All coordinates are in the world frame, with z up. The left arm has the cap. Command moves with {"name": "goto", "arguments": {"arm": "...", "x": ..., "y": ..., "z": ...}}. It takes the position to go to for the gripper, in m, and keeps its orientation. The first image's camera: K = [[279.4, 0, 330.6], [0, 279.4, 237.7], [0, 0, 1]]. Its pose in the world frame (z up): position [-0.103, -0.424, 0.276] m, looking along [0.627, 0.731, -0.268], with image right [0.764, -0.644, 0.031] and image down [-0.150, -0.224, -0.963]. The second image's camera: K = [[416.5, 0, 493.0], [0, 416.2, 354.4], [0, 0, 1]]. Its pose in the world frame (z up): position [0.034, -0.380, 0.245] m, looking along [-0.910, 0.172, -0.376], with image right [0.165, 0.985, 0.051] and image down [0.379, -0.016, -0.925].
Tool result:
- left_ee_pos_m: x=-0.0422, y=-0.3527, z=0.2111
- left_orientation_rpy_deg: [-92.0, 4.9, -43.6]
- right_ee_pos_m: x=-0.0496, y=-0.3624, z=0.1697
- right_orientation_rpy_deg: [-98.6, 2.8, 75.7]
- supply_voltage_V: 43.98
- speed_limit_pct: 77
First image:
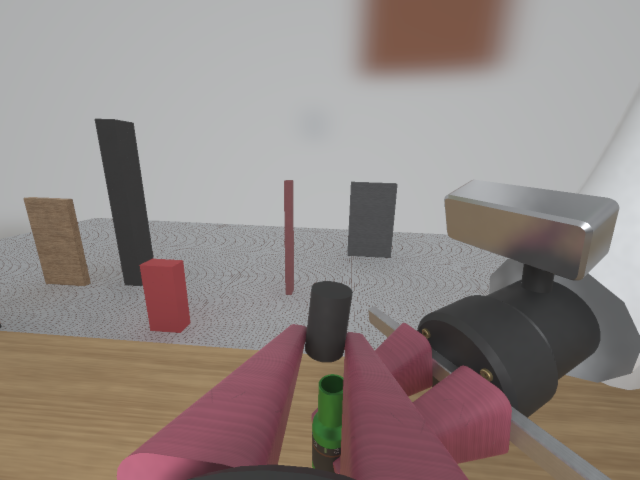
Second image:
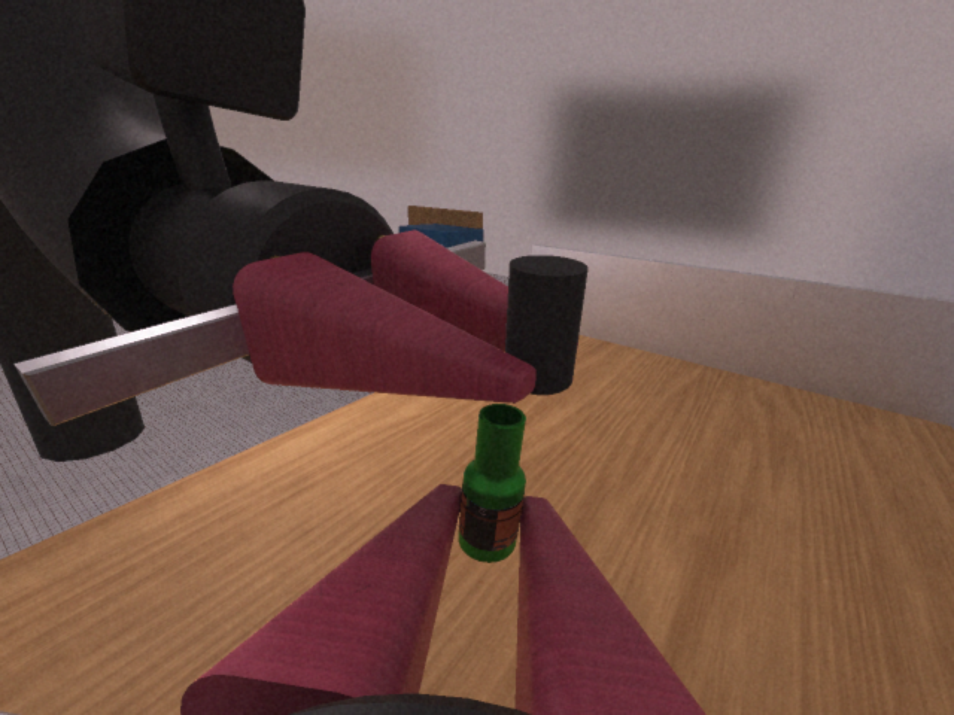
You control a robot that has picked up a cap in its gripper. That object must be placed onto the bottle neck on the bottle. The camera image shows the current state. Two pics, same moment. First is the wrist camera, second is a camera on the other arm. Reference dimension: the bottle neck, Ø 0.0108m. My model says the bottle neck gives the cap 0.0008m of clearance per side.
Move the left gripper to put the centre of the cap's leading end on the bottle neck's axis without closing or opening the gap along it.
{"name": "goto", "arguments": {"arm": "left", "x": -0.0433, "y": -0.3593, "z": 0.2114}}

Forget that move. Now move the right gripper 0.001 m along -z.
{"name": "goto", "arguments": {"arm": "right", "x": -0.0496, "y": -0.3624, "z": 0.1687}}
